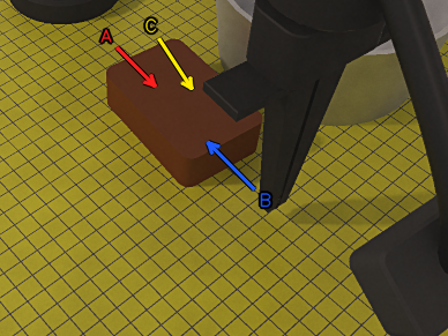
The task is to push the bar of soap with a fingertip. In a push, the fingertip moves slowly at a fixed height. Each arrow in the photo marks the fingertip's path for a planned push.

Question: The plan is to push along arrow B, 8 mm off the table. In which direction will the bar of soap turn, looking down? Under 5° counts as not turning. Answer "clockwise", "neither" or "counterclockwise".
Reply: neither
